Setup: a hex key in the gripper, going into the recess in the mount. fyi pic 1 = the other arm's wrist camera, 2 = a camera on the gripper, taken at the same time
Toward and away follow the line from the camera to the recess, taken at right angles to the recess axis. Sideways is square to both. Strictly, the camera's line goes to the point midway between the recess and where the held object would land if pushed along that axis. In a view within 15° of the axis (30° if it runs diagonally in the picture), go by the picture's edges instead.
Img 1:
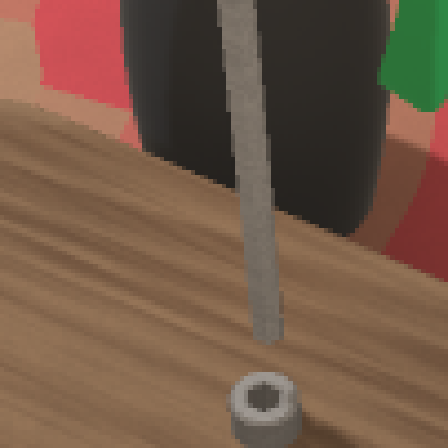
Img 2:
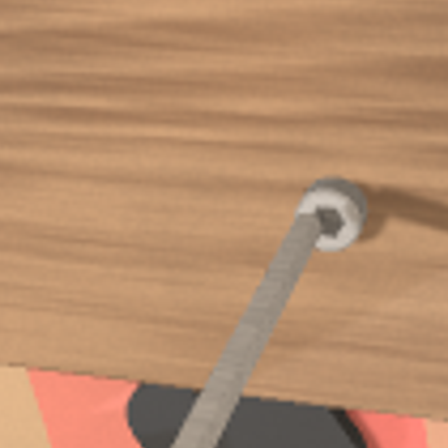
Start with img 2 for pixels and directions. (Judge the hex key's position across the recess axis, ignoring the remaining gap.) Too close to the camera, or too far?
Too close.
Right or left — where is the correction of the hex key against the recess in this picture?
Right
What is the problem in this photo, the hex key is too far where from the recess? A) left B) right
A
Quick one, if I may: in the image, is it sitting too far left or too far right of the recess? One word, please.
left
